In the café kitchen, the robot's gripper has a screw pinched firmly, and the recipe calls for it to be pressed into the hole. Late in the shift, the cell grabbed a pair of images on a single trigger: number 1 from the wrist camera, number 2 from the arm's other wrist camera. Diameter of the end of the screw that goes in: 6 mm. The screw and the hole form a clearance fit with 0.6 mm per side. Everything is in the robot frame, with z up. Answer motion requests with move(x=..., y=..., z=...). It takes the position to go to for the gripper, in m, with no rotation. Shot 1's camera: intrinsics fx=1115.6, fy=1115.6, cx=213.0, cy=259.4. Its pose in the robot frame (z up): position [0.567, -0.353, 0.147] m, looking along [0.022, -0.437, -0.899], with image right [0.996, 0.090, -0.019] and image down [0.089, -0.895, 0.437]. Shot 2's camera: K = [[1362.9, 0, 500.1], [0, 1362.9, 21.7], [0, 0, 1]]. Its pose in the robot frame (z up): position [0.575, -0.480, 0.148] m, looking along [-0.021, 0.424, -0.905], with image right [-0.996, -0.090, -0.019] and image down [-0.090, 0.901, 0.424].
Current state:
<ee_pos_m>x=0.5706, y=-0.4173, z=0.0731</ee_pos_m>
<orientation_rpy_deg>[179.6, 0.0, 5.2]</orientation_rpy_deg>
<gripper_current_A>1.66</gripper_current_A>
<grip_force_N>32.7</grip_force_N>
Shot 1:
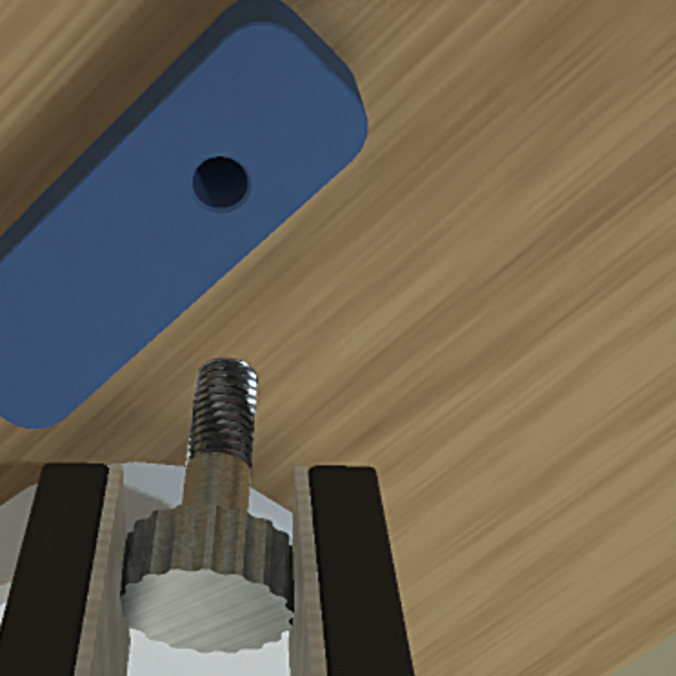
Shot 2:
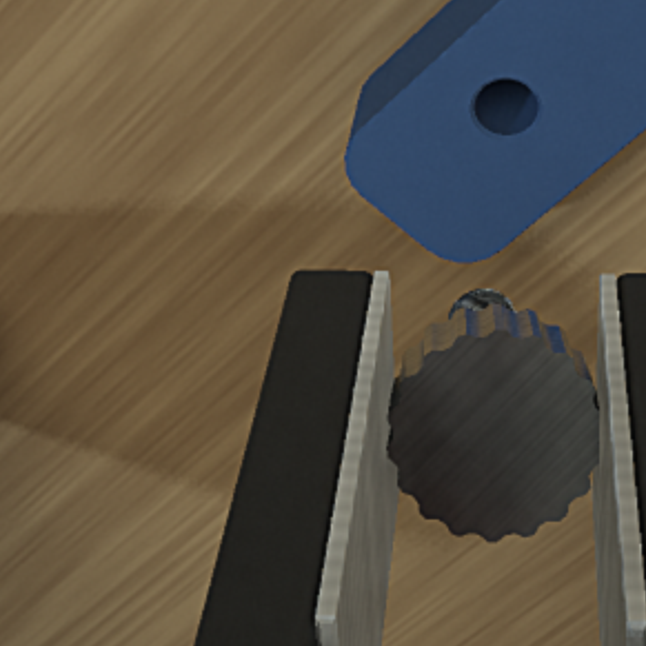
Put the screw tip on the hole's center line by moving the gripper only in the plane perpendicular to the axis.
move(x=0.5691, y=-0.4146, z=0.0731)
